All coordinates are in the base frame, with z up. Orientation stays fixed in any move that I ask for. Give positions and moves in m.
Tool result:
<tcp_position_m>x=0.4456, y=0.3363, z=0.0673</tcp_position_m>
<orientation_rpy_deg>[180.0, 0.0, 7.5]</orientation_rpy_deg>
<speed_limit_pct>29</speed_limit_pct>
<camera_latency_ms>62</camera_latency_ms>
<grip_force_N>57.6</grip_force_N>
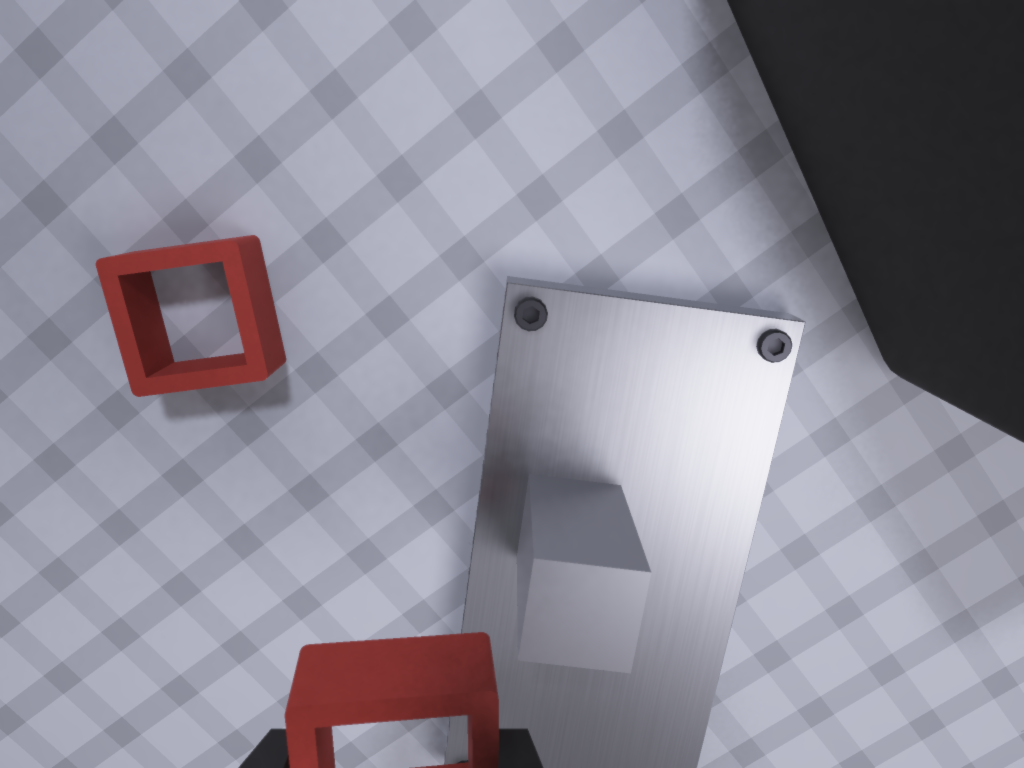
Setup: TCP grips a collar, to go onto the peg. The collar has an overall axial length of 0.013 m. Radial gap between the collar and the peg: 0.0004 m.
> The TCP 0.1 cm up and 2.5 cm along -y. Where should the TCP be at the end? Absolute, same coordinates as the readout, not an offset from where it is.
x=0.4456, y=0.3113, z=0.0683
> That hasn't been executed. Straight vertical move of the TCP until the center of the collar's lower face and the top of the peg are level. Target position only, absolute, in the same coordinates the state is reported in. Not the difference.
x=0.4456, y=0.3363, z=0.0525
